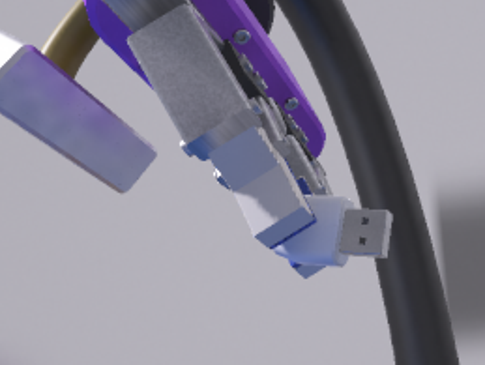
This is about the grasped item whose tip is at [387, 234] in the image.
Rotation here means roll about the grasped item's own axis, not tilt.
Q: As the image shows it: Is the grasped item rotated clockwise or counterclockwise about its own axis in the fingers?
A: counterclockwise

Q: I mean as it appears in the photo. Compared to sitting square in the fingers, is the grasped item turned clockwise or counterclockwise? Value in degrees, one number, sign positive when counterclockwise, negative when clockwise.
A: 11

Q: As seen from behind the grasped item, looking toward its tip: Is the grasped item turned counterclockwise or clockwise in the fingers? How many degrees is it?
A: 11° clockwise
